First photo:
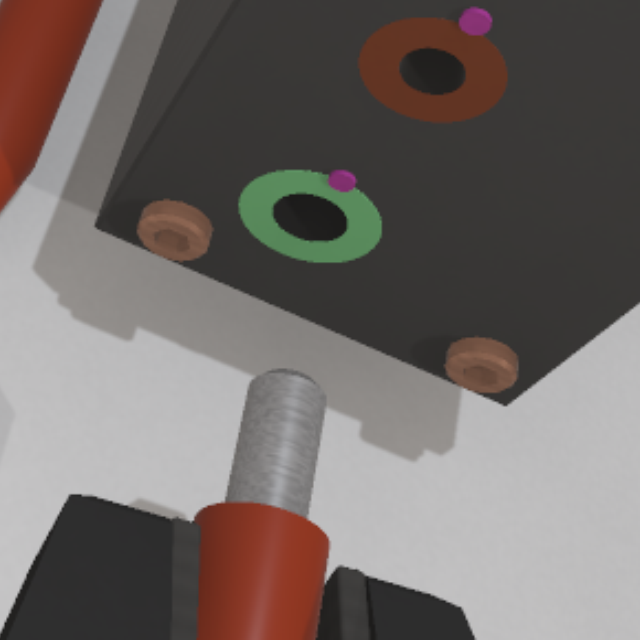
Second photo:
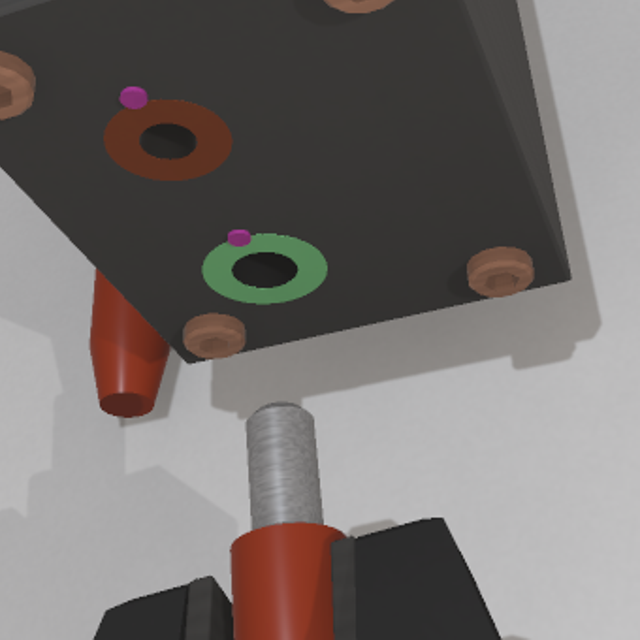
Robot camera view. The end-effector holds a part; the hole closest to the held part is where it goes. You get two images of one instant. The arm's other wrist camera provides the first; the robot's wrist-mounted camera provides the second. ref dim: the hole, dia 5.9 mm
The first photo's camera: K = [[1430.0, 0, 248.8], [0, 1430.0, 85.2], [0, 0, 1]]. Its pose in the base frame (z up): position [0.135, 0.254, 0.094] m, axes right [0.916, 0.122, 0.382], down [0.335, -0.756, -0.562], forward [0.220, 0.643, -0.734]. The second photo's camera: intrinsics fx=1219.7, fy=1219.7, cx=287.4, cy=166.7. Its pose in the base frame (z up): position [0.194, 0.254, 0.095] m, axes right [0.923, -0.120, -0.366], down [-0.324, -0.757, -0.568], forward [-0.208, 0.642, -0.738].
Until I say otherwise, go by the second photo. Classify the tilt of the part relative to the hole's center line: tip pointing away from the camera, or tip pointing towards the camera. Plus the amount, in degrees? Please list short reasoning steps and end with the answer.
If it were straight, the part would be seen about 63° from end-on
It's seen about 63° from end-on
Its back end leans 63 - 63 = 0°
Answer: 0 degrees
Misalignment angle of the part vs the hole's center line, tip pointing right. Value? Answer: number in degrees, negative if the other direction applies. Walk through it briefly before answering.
Tip at [279, 413]
10 mm back along its center line: [288, 533]
If it were straight, that would be at [281, 533]
The difference has a component of 6.4 px right
At about 13.22 px/mm, that's 6.4 / 13.22 = 0.5 mm
Its back end leans asin(0.5 / 10) = 3° that way, so its tip points left
Answer: -3
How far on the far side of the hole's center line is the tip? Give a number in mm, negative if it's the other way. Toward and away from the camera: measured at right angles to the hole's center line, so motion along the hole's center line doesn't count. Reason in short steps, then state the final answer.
The second photo: tip at [279, 413], hole at [264, 270]
The first photo: tip at [289, 383], hole at [309, 217]
Let g be the gap along the axis, d the offset away from the second photo's camera, and s the offset to the right in the second photo
s ≈ 1.0 mm
In the second photo it looks 11.5 mm out along the axis: 0.84 g + 0.55 d = 11.5
In the first photo it looks 1.3 mm across the axis (right is positive): -0.62 d + 0.79 s = 1.3
Solving: g = 14.2 mm, d = -0.8 mm
Answer: -0.8
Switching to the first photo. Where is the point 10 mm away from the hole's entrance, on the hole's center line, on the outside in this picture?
[283, 327]
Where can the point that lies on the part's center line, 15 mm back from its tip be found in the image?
[250, 594]
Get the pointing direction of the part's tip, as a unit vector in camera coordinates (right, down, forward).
[0.18, -0.74, 0.64]
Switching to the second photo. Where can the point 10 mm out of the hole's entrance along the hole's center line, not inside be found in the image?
[266, 370]
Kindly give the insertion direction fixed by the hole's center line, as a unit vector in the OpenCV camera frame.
[-0.02, -0.79, 0.62]
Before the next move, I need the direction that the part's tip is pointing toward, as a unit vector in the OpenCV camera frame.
[-0.07, -0.78, 0.62]
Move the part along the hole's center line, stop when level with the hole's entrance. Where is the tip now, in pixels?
[276, 264]
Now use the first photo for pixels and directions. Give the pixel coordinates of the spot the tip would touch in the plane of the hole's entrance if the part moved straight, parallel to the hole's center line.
[327, 221]
